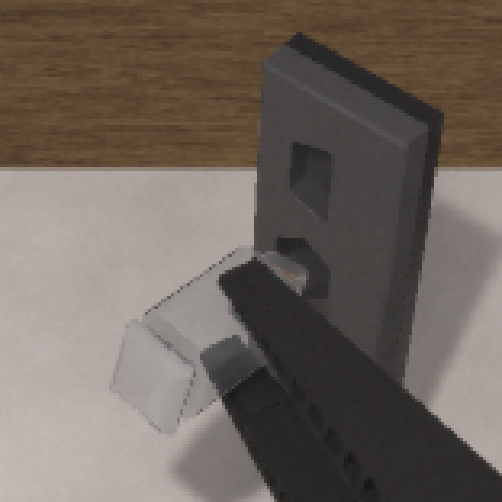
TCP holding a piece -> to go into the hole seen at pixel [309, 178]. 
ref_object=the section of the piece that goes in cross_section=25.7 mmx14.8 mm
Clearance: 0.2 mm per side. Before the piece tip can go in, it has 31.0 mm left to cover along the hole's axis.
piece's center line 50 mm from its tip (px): (166, 367)
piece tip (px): (280, 285)
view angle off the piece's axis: 50°

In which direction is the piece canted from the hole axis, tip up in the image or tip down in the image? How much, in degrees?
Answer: down, 4°

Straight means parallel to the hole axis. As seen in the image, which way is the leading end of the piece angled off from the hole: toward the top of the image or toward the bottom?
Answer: bottom
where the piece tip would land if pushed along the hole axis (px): (347, 227)

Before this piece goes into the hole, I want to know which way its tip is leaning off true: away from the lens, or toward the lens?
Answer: Away from the lens

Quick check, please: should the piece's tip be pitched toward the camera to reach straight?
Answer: Yes

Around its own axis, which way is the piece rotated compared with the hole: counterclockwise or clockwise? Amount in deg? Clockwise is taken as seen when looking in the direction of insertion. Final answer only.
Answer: clockwise, 9°

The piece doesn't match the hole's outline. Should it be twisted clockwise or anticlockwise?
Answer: anticlockwise
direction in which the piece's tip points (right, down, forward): [0.67, -0.56, 0.50]
